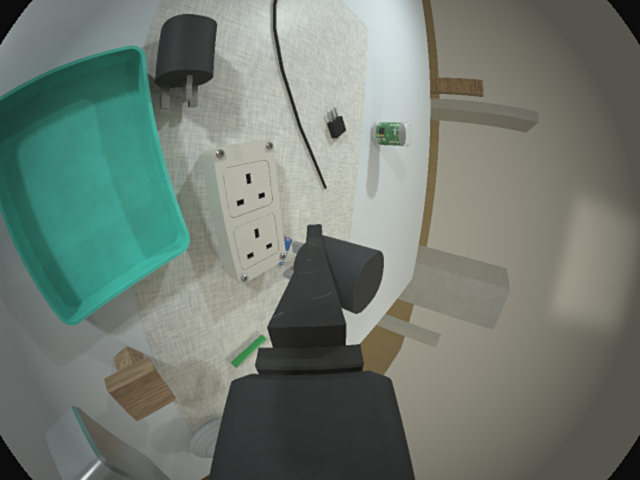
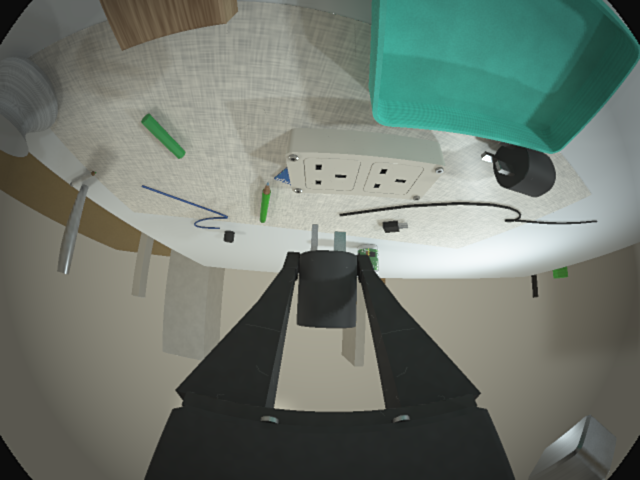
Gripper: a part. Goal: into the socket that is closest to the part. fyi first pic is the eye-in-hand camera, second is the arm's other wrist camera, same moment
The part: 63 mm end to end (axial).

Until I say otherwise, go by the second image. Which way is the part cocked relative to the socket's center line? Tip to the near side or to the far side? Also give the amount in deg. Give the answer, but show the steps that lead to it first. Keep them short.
If it were straight, the part would be seen about 72° from end-on
It's seen about 71° from end-on
Its rear end leans 72 - 71 = 1° to the near side, so its tip points to the far side
Final answer: 1° to the far side

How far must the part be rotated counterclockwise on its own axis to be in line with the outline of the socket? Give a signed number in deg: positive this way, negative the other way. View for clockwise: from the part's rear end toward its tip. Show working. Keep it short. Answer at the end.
Across its tip, its midline runs from (312, 230) to (345, 232)
Matched to the socket, that would run from (312, 230) to (345, 232)
So it's rolled about 0°
Final answer: 0
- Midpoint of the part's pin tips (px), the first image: (294, 255)
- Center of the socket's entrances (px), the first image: (258, 241)
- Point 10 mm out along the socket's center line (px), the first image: (265, 243)
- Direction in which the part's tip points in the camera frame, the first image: [-0.78, -0.23, 0.58]
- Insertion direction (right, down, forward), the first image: [-0.78, -0.23, 0.58]
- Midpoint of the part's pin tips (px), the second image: (329, 231)
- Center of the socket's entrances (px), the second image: (330, 175)
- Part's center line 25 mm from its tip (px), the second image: (328, 267)
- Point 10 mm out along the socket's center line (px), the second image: (330, 187)
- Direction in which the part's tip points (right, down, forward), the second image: [0.04, -0.96, 0.29]
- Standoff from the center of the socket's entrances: 45.1 mm
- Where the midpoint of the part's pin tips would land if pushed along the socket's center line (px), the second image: (330, 175)
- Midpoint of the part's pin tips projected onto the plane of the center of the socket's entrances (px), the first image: (258, 241)

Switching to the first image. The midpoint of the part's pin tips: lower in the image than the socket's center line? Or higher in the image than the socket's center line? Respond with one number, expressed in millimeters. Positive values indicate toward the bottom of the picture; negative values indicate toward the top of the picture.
0.3
